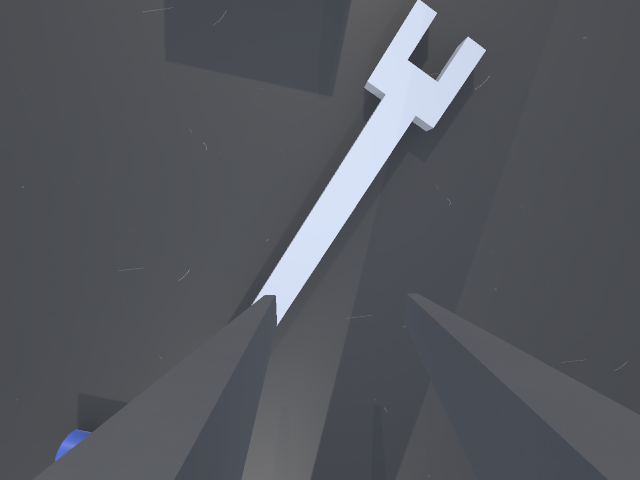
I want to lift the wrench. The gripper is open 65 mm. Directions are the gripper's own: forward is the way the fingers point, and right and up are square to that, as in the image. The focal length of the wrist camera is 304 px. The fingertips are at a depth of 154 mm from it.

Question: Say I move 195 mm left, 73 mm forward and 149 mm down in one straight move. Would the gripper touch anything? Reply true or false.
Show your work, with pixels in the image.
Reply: Path of the gripper's tip: (340, 308) to (101, 440)
Height above the table: 73 mm to 0 mm
After 215 mm, a finger hits the rod at (77, 439).
Answer: true

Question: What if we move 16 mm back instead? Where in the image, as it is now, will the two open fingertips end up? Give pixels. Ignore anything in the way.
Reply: (271, 324) and (414, 322)
